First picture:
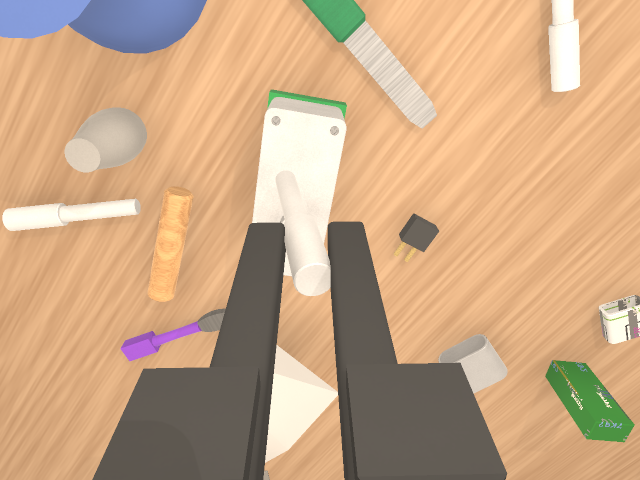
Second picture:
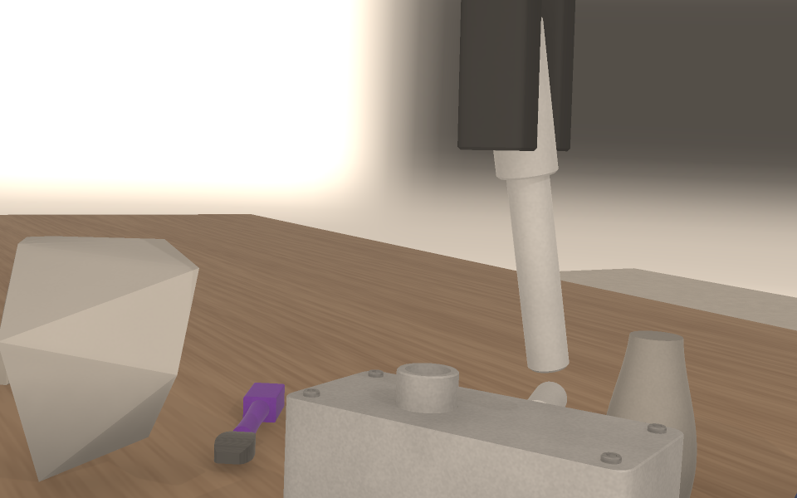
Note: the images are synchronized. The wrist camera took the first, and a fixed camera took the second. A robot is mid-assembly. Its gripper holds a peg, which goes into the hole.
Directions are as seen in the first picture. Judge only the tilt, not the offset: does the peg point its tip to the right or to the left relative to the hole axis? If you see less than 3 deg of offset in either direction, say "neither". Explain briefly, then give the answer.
Tip at (285, 179)
50 mm back along its center line: (301, 235)
If it were straight, that would be at (277, 222)
The difference has a component of 25.2 px to the right
At about 2.72 px/mm, that's 25.2 / 2.72 = 9.3 mm
Its back end leans asin(9.3 / 50) = 11° that way, so its tip points to the left
=> left
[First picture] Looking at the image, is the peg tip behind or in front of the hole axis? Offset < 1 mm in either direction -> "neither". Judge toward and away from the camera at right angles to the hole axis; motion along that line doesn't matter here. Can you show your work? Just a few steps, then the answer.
The first picture: tip at (285, 179), hole at (293, 231)
The second picture: tip at (548, 366), hole at (427, 369)
Let g be the gap along the axis, d the offset away from the first picture's camera, and s the offset to the right in the first picture
s ≈ -7.1 mm
In the first picture it looks -23.6 mm out along the axis: 0.42 g + 0.91 d + 0.03 s = -23.6
In the second picture it looks 2.0 mm out along the axis: 0.97 g + 0.11 d - 0.19 s = 2.0
Solving: g = 3.8 mm, d = -27.4 mm
=> in front
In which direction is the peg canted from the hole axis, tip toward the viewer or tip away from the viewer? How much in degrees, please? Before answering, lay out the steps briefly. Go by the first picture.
Tip at (285, 179)
50 mm back along its center line: (301, 235)
If it were straight, that would be at (277, 222)
The difference has a component of 11.6 px away from the viewer
At about 2.47 px/mm, that's 11.6 / 2.47 = 4.7 mm
Its back end leans asin(4.7 / 50) = 5° that way, so its tip points toward the viewer
=> 5 deg toward
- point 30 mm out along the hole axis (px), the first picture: (291, 259)
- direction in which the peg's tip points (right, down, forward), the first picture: [-0.18, -0.53, 0.83]
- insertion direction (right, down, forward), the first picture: [-0.01, -0.43, 0.90]
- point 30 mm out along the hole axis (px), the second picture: (433, 243)
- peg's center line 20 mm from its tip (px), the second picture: (539, 282)
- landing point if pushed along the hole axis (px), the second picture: (547, 382)
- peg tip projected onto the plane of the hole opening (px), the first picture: (285, 176)
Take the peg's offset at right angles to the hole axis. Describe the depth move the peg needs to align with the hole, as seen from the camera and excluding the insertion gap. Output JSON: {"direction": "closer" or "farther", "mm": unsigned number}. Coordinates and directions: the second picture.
{"direction": "farther", "mm": 5.6}
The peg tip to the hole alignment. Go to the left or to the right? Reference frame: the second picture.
left
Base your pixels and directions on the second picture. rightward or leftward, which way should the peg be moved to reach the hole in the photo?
leftward
